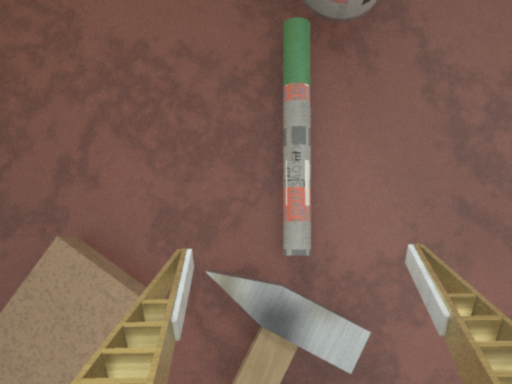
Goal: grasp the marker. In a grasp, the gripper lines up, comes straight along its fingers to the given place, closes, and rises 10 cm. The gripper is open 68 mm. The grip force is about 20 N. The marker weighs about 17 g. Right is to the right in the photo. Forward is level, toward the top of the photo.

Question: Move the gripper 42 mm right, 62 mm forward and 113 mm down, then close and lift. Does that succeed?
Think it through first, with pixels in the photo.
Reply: Open fingertips: (295, 143) and (412, 140)
Their height above the table: 12 mm
Way in: a finger hits the marker at (295, 153).
Answer: No

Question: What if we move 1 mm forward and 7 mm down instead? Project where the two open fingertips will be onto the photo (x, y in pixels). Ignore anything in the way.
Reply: (196, 254) and (399, 249)

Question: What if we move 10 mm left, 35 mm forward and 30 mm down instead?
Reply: (180, 166) and (353, 162)
